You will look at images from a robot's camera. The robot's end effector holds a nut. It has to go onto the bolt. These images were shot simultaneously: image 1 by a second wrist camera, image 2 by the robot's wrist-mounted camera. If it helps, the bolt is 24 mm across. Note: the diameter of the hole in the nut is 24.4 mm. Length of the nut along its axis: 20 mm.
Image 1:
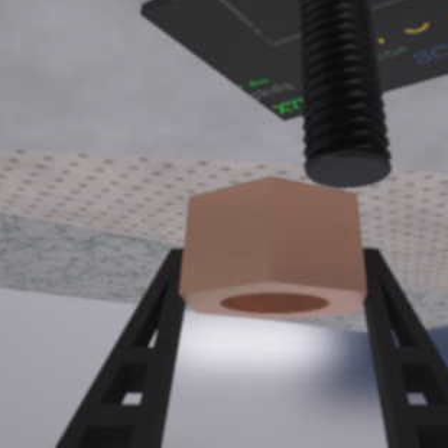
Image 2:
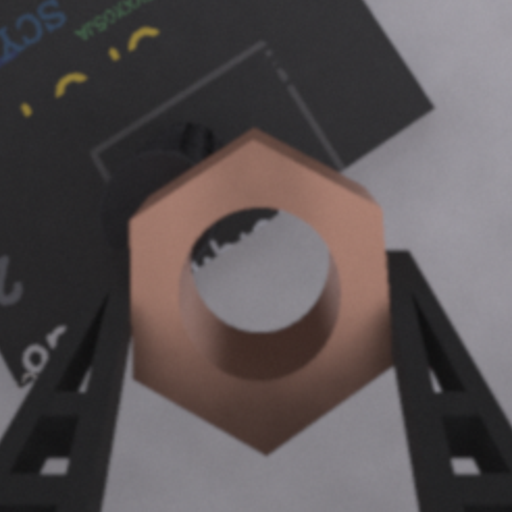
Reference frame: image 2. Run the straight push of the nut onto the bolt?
No. Move the nut 19.5 mm to the left and 5.4 mm toward the top of the picture. Then slide it straight on.
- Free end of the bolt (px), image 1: (348,173)
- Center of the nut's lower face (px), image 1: (274,210)
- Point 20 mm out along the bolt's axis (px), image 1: (354,253)
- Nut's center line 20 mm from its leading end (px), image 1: (274,301)
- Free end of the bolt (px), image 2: (158,212)
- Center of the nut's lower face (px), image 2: (259,257)
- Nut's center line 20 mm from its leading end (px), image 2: (259,291)
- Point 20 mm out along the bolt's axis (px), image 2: (143,235)
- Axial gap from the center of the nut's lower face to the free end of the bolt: 11.5 mm
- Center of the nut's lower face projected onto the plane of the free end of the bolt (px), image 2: (259,241)
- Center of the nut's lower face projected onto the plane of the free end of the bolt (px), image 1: (275,164)
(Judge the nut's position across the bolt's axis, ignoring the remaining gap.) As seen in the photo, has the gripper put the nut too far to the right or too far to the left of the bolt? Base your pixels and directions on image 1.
It has put it too far to the left.
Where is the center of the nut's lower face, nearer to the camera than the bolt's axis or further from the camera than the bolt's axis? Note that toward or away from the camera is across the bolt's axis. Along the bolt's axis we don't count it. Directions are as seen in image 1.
Nearer
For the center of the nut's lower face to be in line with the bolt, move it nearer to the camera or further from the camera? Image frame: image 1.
Further
